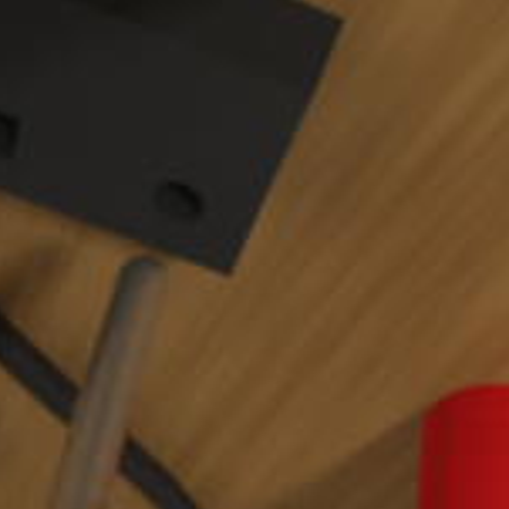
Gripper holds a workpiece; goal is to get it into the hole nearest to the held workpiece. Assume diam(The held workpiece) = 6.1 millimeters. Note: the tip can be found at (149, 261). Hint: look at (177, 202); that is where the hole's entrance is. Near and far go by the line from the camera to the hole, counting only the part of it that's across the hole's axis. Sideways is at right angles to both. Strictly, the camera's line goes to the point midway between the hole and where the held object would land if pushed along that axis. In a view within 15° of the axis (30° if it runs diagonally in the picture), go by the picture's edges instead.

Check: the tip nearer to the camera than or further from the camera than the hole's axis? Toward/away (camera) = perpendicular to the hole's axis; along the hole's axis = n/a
Nearer

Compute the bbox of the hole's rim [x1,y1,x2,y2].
[151, 182, 204, 222]

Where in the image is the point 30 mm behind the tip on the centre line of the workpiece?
(77, 501)

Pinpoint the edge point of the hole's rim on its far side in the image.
(170, 220)

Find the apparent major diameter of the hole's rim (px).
54 px

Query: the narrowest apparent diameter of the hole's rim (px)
38 px

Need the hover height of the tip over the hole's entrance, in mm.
10.9 mm

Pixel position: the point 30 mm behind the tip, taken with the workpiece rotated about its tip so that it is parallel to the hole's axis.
(66, 486)

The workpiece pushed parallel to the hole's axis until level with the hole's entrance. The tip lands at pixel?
(178, 194)
